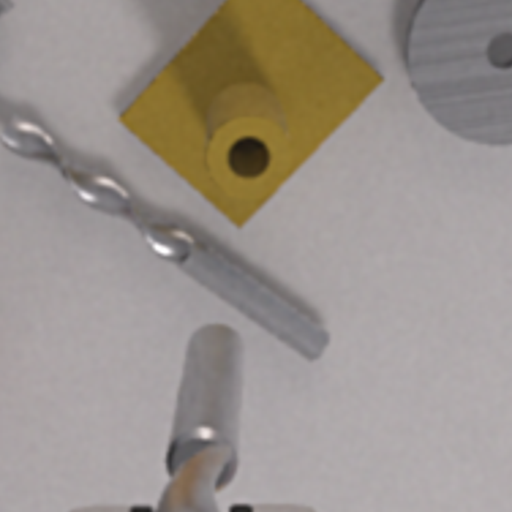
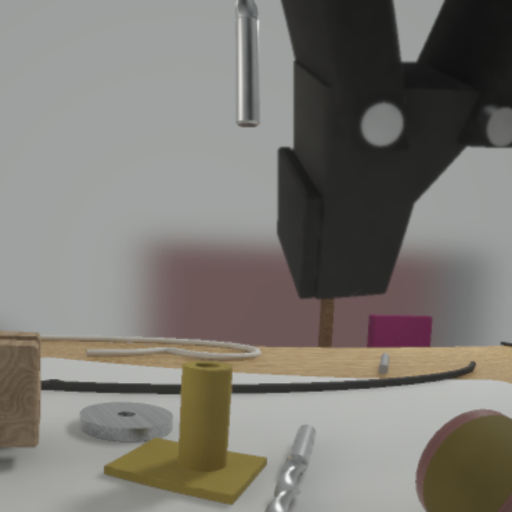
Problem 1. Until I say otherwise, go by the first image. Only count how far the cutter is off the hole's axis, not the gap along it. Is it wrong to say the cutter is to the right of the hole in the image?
Yes
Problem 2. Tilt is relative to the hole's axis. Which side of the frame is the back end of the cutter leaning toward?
Left
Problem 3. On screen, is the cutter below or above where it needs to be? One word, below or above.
below
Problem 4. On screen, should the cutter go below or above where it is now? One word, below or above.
above
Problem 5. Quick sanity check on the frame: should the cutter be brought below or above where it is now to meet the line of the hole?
Above
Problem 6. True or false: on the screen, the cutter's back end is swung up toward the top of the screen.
True
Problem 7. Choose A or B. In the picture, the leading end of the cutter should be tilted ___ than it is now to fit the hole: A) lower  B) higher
B
